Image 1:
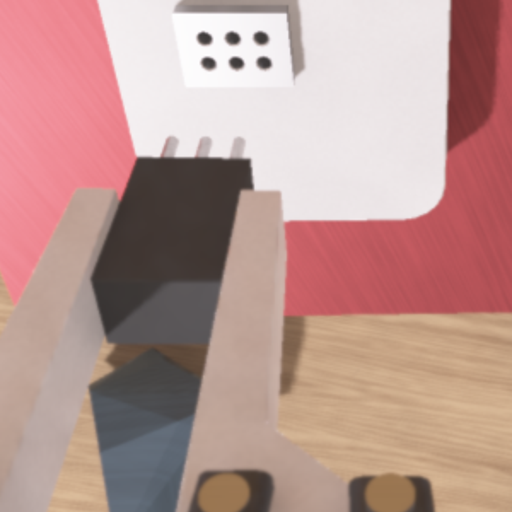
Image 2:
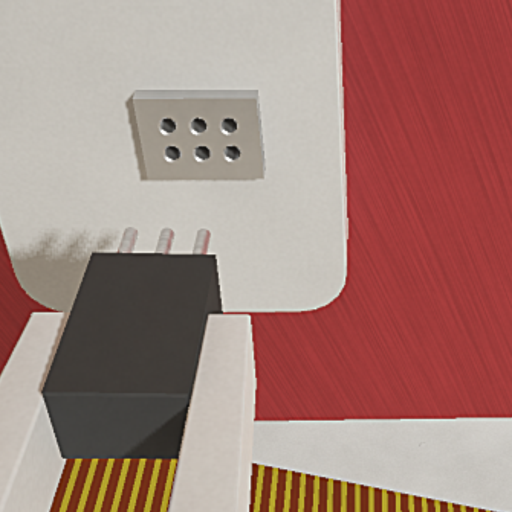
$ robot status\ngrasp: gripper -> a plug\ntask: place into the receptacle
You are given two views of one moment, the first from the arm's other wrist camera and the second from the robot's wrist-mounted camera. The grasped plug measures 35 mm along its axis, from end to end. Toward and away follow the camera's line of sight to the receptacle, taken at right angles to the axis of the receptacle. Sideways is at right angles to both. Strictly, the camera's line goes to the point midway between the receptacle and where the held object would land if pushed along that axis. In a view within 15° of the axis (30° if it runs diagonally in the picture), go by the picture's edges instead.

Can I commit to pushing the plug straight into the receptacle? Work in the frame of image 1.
Yes. It's lined up and straight, so slide it straight in.
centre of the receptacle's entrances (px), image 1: [234, 51]
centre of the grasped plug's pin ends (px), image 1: [208, 155]
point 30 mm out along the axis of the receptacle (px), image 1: [209, 146]
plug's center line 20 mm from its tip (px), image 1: [185, 236]
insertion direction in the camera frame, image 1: [-0.03, -0.66, 0.75]
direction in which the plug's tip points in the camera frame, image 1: [-0.04, -0.63, 0.77]
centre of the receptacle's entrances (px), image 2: [200, 140]
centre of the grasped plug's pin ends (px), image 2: [170, 248]
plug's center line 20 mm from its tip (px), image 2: [145, 340]
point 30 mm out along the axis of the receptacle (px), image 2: [173, 238]
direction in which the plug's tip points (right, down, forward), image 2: [-0.03, -0.68, 0.73]
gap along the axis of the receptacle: 32.4 mm
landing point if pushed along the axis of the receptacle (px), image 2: [199, 140]
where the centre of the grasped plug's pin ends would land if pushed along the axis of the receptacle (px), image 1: [235, 51]

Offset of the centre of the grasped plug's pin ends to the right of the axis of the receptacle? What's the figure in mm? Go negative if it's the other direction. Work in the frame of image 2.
-0.1
